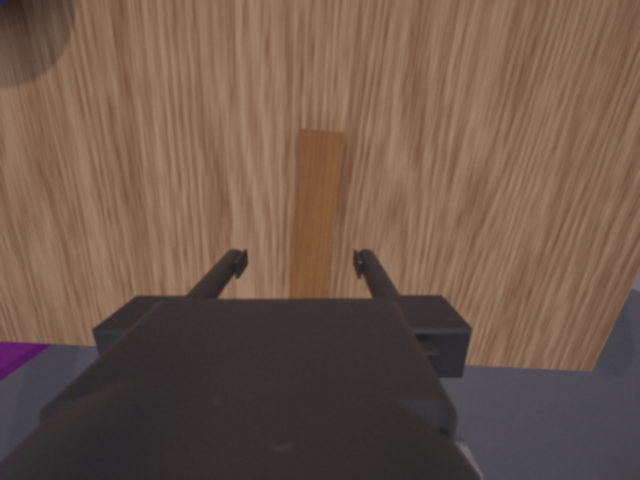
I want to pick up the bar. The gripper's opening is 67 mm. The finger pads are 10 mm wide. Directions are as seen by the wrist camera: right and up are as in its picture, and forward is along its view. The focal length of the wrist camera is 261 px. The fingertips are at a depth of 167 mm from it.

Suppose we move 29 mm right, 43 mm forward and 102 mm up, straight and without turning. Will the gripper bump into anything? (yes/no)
no

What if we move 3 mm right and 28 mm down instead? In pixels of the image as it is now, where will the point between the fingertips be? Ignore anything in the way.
[305, 299]

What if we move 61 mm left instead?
[204, 256]
